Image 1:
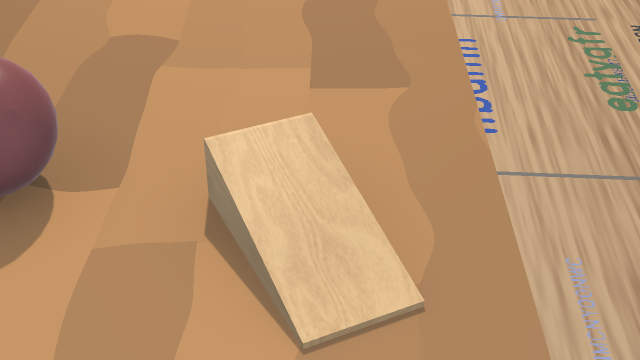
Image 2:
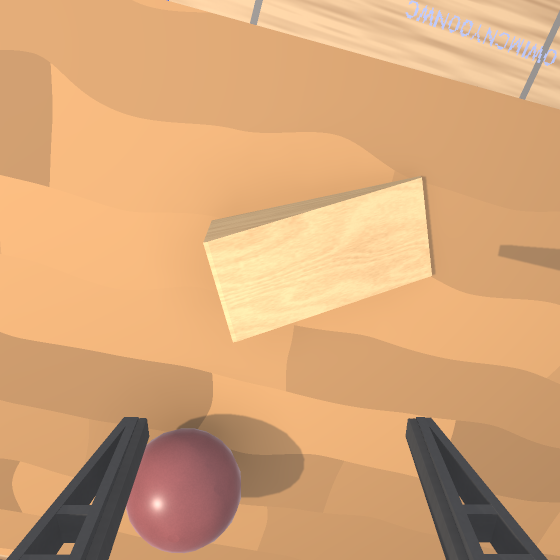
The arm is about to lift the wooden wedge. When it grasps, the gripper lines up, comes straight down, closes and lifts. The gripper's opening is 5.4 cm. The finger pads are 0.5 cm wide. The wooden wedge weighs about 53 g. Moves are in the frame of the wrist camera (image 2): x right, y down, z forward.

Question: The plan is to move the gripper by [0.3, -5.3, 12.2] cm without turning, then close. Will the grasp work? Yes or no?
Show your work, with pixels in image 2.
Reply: Open fingertips: [224, 230] and [344, 231]
Their height above the table: 1.7 cm
Way in: a finger hits the wooden wedge at [210, 246].
Answer: No

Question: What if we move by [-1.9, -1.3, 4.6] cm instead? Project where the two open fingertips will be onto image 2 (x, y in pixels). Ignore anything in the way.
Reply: [126, 338] and [306, 338]

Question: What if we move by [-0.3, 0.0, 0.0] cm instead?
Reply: [132, 426] and [390, 426]

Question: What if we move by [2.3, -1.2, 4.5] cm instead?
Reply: [264, 342] and [446, 342]
